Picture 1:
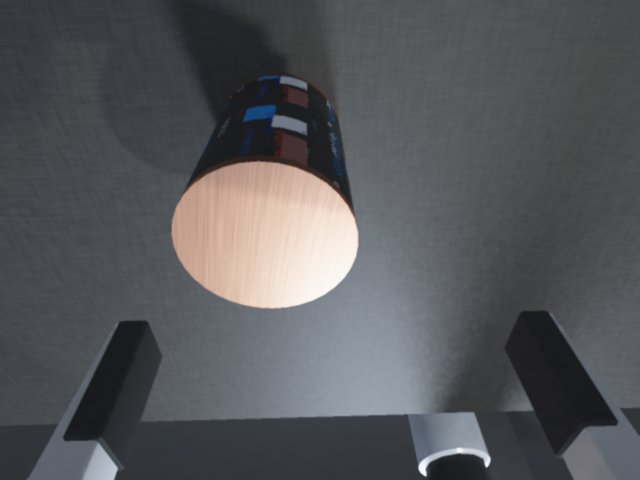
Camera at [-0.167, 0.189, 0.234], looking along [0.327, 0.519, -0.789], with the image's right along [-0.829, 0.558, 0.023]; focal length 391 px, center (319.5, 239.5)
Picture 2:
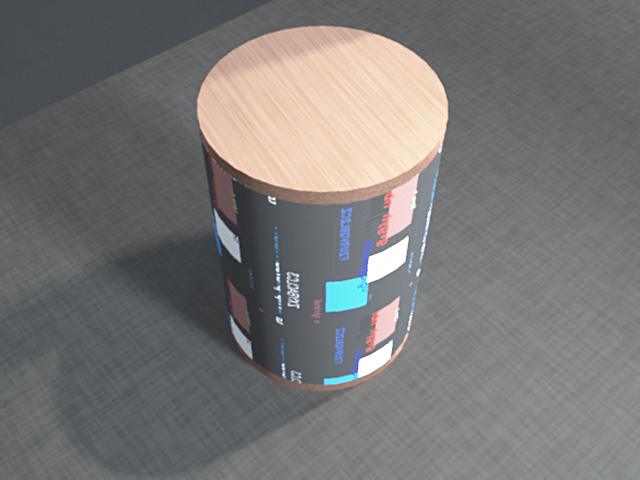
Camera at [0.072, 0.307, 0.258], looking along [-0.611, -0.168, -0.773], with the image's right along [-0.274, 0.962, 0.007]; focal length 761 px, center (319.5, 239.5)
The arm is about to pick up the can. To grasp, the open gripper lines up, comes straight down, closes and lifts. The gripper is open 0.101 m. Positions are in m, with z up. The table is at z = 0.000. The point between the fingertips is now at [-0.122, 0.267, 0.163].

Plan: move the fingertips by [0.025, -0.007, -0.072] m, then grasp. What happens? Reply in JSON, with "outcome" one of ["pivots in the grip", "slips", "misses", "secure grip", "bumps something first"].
{"outcome": "secure grip"}

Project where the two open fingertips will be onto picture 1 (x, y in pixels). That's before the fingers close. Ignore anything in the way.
[154, 218] and [384, 213]

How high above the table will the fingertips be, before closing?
0.091 m

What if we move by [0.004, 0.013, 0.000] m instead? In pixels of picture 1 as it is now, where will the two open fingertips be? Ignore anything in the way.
[179, 365] and [509, 357]

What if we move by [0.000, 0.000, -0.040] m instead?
[190, 249] and [466, 243]

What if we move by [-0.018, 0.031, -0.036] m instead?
[280, 287] and [543, 281]

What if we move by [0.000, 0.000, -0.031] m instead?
[183, 266] and [474, 259]
